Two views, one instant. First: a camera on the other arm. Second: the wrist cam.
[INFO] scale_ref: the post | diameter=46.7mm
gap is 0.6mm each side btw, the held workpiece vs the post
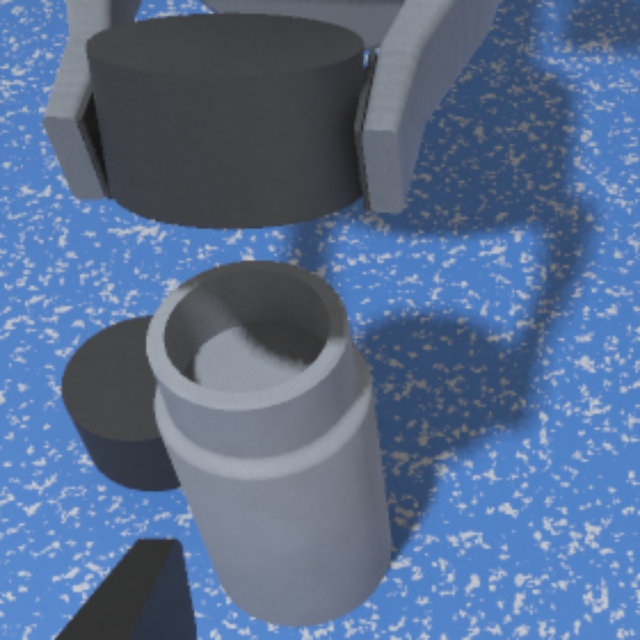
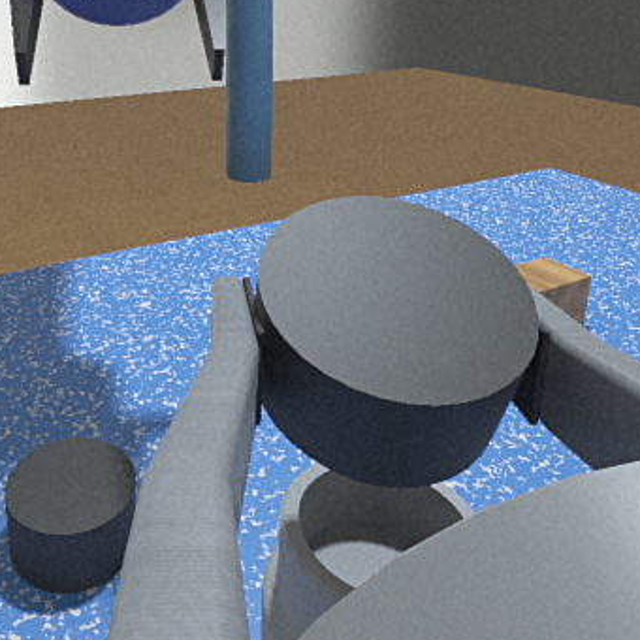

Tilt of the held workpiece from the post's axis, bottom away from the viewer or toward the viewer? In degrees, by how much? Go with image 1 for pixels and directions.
Toward, 20°
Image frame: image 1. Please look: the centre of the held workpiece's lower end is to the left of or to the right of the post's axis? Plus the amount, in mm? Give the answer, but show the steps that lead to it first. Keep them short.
Bottom at [241, 183], post at [247, 328]
Gap along the axis ≈ 41.0 mm
Pushed straight on, it lands at [274, 327]
Its miss has a component of 26.4 px to the right
Scale that way ≈ 4.38 px/mm
Offset = 26.4 / 4.38 = 6.0 mm
=> Right, 6.0 mm
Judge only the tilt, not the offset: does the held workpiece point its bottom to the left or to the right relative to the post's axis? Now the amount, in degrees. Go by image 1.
Left, 7°
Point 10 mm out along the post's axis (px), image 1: [239, 297]
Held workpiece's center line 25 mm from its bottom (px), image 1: [228, 49]
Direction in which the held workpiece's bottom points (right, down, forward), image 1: [-0.03, 0.80, 0.60]
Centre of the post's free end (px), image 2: [383, 525]
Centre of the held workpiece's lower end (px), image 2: [369, 368]
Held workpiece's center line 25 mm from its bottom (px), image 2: [390, 288]
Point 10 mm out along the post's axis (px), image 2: [386, 488]
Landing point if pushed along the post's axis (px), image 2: [358, 528]
